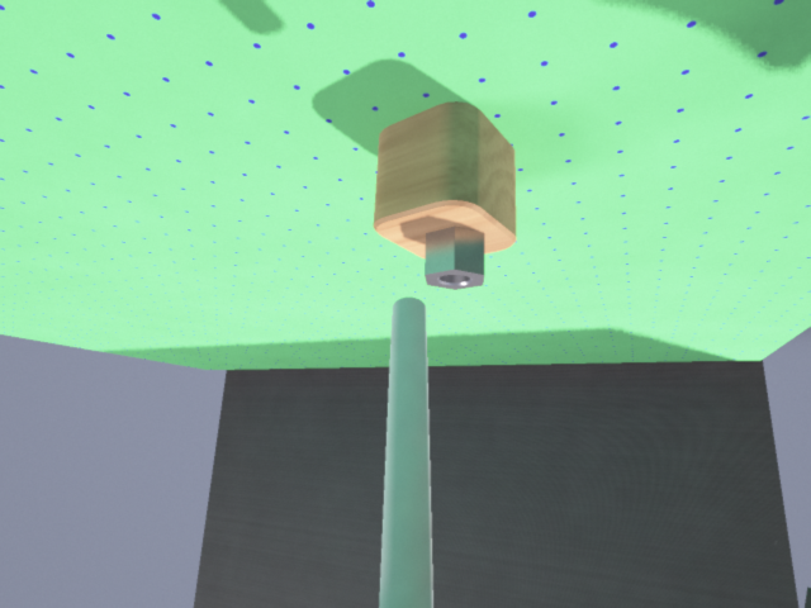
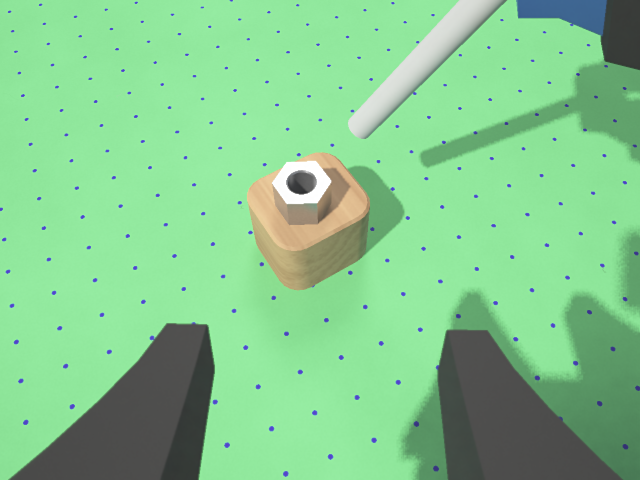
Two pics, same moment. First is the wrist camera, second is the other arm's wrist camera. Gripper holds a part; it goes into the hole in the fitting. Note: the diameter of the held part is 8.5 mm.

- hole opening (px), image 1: (454, 280)
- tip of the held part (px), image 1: (409, 309)
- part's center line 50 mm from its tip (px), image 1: (407, 512)
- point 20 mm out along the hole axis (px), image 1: (453, 348)
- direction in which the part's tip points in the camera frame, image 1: [0.01, -0.71, 0.70]
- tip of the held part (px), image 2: (359, 127)
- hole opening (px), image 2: (301, 182)
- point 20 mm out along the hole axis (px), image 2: (298, 142)
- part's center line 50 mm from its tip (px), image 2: (460, 23)
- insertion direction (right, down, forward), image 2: [0.00, 0.51, 0.86]
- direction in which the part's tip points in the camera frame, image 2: [-0.49, 0.39, 0.78]
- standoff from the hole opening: 1.38 cm
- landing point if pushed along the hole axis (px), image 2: (358, 155)
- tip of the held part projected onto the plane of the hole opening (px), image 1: (411, 256)
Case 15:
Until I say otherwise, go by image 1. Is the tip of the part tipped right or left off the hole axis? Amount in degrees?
left, 3°
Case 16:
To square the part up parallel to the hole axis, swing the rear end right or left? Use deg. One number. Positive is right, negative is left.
-3
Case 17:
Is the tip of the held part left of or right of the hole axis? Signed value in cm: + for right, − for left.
-1.20
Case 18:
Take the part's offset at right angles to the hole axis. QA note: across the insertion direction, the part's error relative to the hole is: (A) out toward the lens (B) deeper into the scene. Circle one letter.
A
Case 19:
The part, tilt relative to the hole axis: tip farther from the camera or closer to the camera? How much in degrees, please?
farther, 29°
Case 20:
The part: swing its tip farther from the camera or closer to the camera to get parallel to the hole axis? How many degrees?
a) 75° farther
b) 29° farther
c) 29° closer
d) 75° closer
c
